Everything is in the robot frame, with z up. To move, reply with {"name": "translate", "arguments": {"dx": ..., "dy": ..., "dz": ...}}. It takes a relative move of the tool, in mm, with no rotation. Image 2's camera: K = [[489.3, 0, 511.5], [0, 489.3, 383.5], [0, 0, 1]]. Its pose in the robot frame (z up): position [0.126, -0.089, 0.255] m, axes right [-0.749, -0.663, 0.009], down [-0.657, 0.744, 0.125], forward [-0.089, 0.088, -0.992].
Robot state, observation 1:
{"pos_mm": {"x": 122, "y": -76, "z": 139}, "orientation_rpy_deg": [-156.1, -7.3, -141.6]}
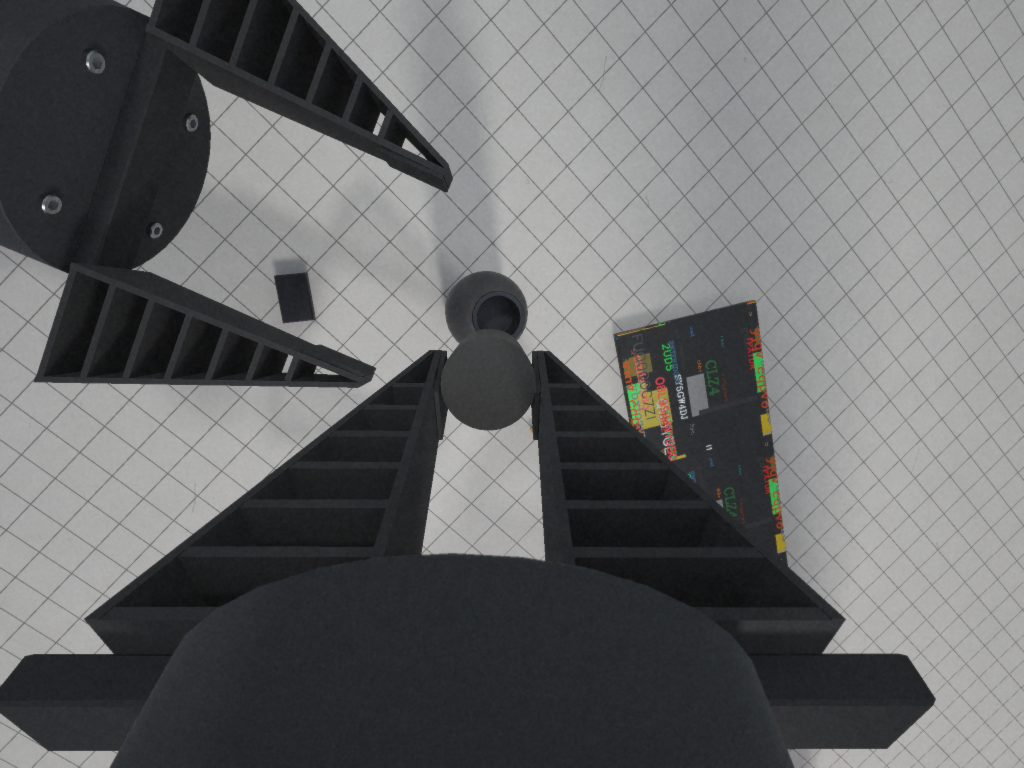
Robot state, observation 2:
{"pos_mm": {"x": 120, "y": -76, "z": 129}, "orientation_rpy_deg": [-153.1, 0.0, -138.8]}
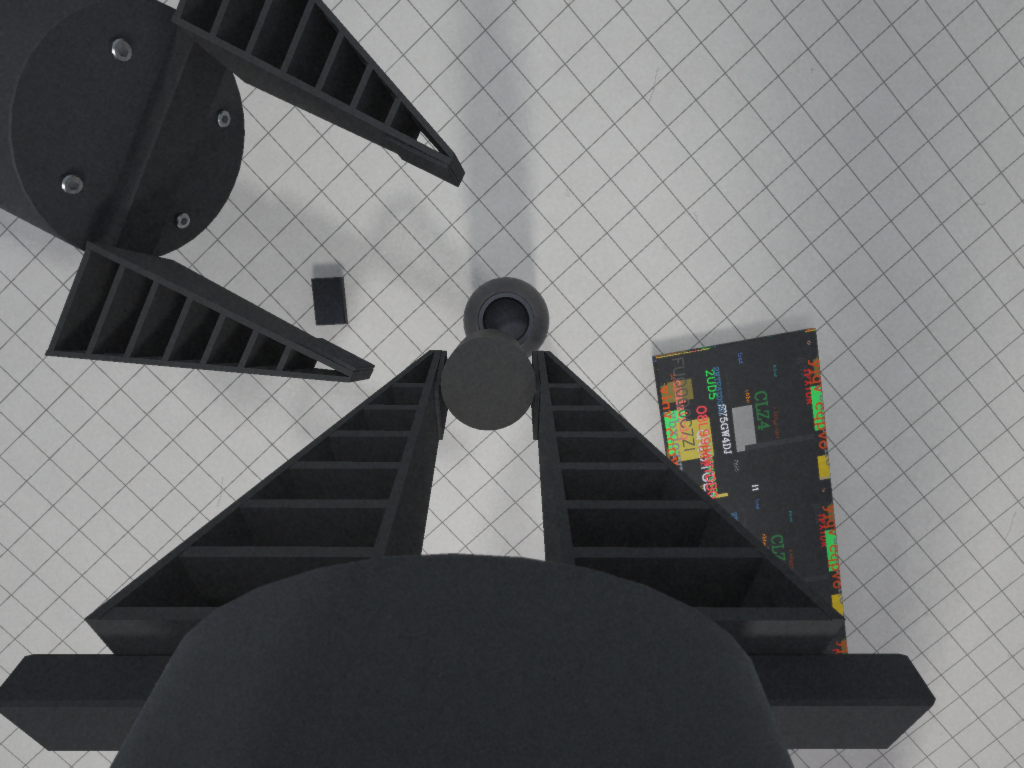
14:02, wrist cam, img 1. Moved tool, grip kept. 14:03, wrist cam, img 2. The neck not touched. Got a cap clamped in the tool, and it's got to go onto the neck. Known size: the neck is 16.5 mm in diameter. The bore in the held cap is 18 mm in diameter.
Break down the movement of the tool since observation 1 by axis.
{"x": -2, "y": 0, "z": -10}
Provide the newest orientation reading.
[-153.1, 0.0, -138.8]
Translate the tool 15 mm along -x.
{"name": "translate", "arguments": {"dx": -15, "dy": 0, "dz": 0}}
